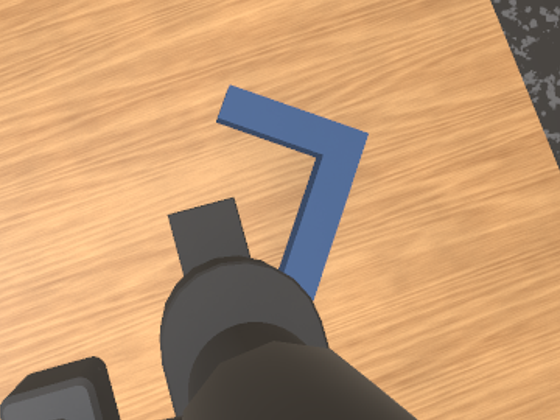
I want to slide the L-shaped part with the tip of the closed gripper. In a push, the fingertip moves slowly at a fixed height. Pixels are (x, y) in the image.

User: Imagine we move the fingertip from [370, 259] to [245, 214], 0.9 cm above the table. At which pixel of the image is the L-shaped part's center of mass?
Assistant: [301, 180]

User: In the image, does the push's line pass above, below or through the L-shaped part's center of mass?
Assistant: Below it

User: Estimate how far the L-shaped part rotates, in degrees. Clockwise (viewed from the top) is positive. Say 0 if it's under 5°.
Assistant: 44
